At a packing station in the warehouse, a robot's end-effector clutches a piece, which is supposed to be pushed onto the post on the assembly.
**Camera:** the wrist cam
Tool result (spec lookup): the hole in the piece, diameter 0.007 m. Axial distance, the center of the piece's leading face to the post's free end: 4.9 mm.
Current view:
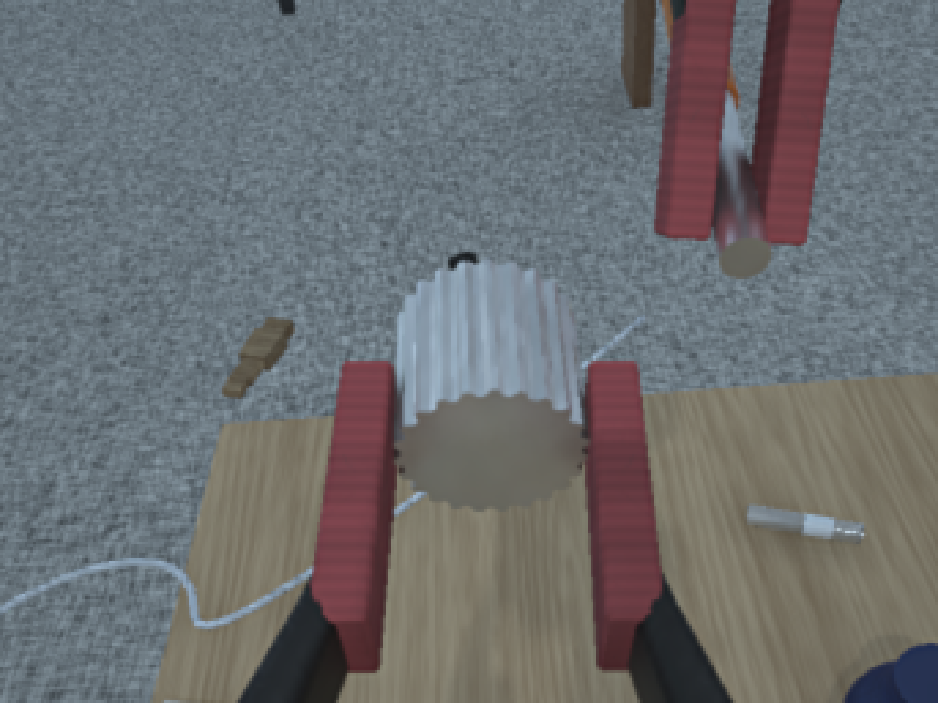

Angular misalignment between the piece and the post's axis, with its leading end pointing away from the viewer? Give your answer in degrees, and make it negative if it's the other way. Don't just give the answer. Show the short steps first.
If it were straight, the piece would be seen about 44° from end-on
It's seen about 45° from end-on
Its rear end leans 45 - 44 = 1° away from the viewer, so its leading end points toward the viewer
Answer: -1
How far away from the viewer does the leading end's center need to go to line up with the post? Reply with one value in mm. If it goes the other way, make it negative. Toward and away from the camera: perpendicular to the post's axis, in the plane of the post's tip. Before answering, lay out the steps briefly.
Leading end at (486, 327), post at (745, 258)
Gap along the axis ≈ 4.9 mm
Pushed straight on, it lands at (486, 302)
Its miss has a component of 12.9 px away from the viewer
Scale that way ≈ 5.85 px/mm
Offset = 12.9 / 5.85 = 2.2 mm
Answer: -2.2
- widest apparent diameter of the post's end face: 54 px
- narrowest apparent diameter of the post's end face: 39 px
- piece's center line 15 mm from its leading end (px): (490, 416)
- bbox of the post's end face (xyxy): [718, 237, 771, 278]
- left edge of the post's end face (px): (718, 261)
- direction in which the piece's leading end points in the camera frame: [-0.06, -0.80, 0.60]
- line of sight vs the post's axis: 42°
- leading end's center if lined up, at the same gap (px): (751, 284)
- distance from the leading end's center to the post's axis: 33.8 mm
